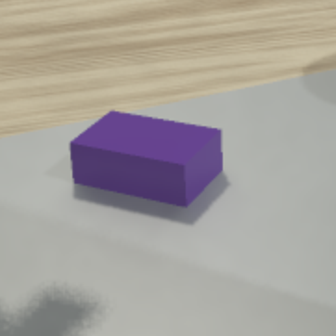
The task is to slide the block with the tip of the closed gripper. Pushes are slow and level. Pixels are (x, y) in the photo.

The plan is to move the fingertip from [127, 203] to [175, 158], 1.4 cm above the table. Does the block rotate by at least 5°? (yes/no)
yes
